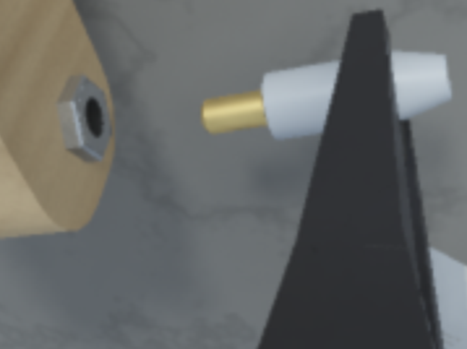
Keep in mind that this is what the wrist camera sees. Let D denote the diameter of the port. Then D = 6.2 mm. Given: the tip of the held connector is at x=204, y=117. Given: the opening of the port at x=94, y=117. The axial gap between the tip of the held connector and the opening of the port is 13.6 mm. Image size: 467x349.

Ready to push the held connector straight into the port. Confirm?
Not yet. Shift the held connector 3 mm up in the image and 10 mm closer to the camera. Then guide it straight in.
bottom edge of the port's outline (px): x=97, y=137
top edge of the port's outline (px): x=91, y=96
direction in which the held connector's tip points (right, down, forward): [-0.98, 0.17, 0.12]
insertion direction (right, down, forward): [-0.98, 0.17, 0.12]
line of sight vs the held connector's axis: 71.1°
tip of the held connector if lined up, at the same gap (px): x=178, y=103
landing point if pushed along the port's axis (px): x=125, y=130
